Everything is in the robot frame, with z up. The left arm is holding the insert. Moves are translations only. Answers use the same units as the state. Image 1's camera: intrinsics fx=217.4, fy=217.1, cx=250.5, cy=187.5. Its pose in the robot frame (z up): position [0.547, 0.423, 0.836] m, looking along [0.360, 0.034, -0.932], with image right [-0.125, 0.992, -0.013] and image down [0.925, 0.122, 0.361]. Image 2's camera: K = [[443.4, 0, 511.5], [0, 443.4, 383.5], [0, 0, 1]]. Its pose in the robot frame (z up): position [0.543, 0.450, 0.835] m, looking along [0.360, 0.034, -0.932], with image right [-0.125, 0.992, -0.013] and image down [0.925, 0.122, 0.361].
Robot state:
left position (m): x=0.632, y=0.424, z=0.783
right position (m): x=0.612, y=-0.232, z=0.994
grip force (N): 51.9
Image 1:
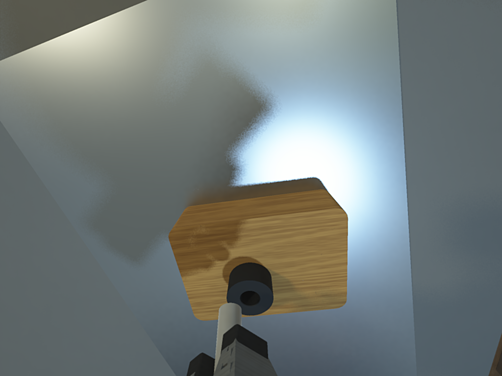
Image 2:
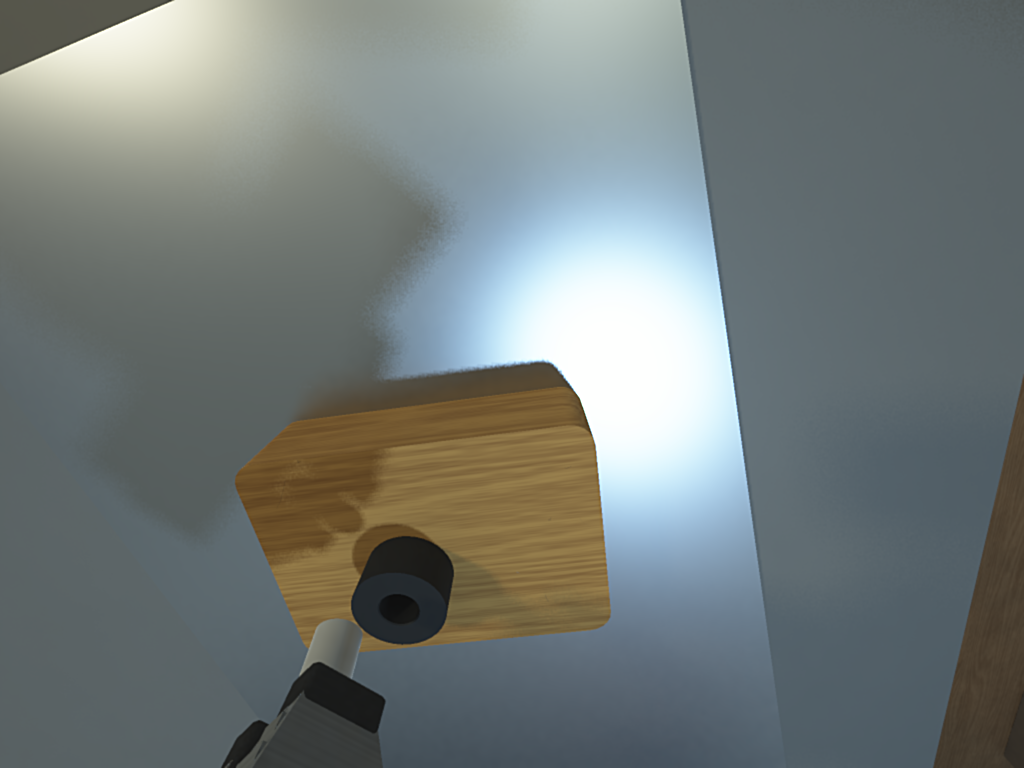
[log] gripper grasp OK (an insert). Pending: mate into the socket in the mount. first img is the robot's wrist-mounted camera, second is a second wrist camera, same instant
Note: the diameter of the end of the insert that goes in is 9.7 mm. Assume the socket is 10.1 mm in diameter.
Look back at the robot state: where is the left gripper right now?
x=0.632, y=0.424, z=0.783
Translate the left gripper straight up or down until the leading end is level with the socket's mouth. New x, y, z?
x=0.632, y=0.424, z=0.769
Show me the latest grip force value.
51.9 N
